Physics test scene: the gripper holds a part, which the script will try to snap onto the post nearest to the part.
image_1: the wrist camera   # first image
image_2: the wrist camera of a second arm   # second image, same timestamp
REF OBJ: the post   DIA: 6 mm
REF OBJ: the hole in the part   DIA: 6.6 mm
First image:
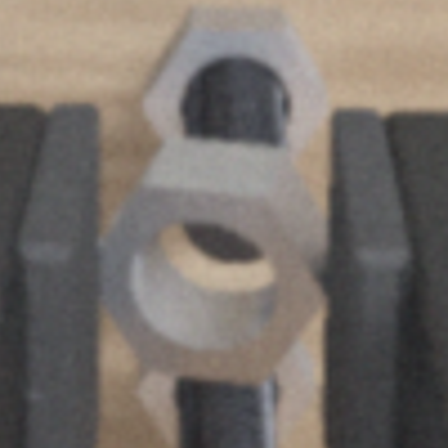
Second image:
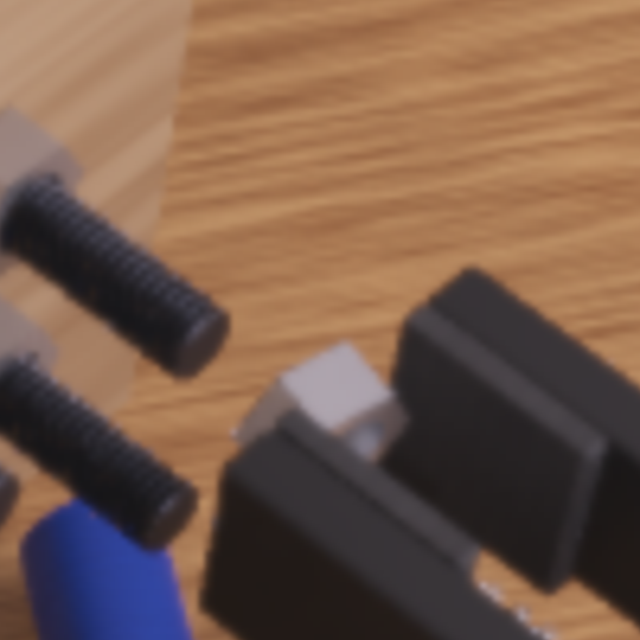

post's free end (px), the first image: (236, 215)
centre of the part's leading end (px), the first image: (225, 231)
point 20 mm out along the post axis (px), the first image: (238, 407)
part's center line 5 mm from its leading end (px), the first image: (204, 285)
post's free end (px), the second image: (204, 347)
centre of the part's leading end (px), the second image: (296, 398)
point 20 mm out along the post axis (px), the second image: (433, 523)
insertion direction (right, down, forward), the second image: [-0.72, -0.58, 0.37]
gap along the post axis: 8.3 mm
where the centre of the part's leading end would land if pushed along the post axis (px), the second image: (202, 325)
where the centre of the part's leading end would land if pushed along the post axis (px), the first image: (226, 164)

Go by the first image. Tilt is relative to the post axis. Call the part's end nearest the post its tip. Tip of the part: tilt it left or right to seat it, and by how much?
Left by 11°

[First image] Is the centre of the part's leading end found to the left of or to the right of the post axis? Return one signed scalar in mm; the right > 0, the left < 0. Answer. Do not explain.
-0.5

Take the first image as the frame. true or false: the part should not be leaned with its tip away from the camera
false

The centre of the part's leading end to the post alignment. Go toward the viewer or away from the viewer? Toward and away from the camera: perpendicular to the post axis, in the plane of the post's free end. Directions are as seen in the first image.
away

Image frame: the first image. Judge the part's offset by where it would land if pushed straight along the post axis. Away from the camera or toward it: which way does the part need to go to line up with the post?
away
